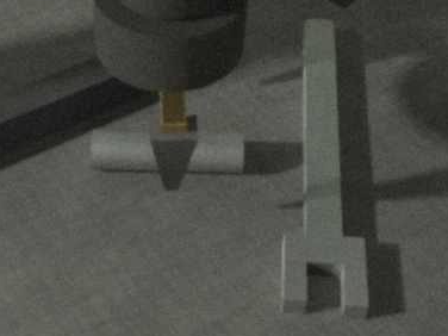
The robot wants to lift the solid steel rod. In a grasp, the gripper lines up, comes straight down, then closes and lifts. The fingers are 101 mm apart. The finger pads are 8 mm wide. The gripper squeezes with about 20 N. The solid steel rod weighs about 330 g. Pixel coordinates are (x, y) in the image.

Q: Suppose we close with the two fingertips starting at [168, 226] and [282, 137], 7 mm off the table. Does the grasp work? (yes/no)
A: no
